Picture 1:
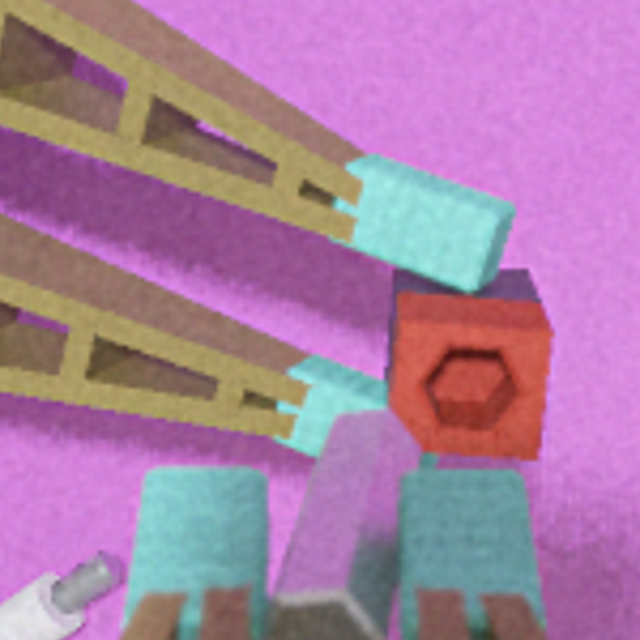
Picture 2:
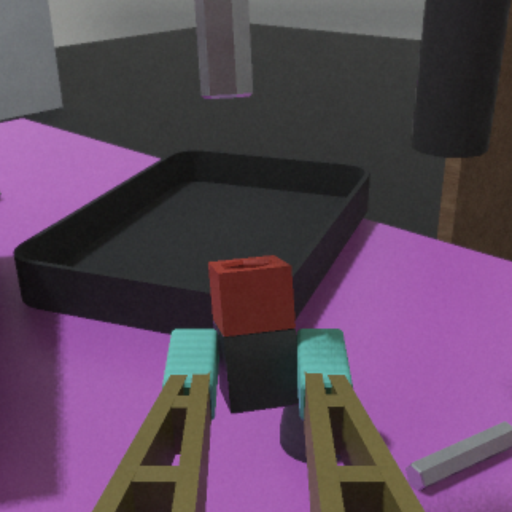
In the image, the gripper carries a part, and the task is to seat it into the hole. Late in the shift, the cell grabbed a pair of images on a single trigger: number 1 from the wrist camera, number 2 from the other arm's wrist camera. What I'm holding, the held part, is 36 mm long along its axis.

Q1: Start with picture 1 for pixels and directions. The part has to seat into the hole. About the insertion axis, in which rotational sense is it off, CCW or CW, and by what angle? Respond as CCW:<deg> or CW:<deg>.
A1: CCW:12
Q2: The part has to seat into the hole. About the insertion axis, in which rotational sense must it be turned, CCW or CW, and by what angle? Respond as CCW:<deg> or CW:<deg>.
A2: CW:12
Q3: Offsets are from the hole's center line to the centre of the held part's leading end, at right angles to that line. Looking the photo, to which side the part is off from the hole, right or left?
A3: Left
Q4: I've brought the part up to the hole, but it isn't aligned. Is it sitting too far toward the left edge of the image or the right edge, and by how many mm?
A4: The left edge, 8.9 mm
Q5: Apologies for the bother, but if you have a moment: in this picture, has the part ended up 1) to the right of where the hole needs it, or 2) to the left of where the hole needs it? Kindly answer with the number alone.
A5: 2
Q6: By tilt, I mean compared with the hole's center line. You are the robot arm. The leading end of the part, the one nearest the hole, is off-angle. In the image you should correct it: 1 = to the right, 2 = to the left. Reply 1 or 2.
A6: 2
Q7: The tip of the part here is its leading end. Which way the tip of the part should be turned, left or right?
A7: It should be turned to the left.
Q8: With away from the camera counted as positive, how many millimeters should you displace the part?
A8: 4.8 mm
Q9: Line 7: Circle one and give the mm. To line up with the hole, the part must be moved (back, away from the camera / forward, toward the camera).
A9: Back, away from the camera, 4.8 mm
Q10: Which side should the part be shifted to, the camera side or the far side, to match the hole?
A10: The far side, 4.8 mm.
